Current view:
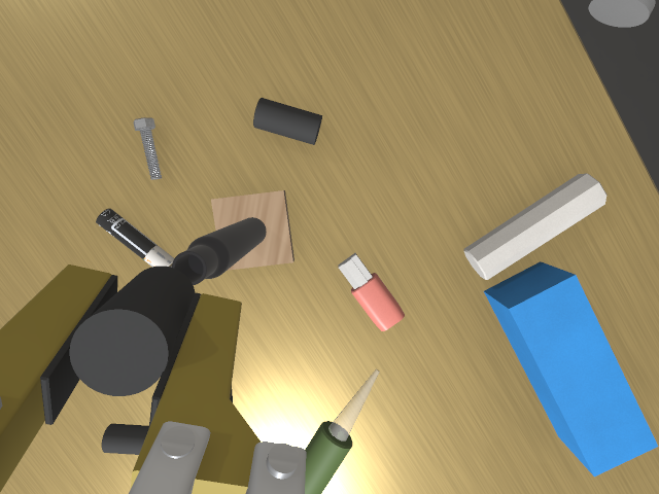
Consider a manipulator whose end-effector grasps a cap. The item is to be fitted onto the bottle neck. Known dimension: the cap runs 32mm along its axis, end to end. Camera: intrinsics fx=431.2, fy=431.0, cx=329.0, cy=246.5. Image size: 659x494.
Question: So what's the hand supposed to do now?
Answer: Swing the cap's back end 9° left and 2° up in the image, pivoting on its leading end. Move the cap 1.8 mm left and 1.9 mm up in the image. Then guide it straight on.
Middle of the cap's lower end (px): x=162, y=296
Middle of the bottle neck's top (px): x=189, y=268
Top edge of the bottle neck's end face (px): x=188, y=251
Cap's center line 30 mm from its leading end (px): x=123, y=349
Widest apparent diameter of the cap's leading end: 68 px
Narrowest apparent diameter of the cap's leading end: 61 px
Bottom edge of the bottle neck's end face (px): x=189, y=285
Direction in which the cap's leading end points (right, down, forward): [-0.16, -0.18, 0.97]
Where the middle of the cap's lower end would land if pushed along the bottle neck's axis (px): x=195, y=275
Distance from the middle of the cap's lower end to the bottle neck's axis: 2.6 mm
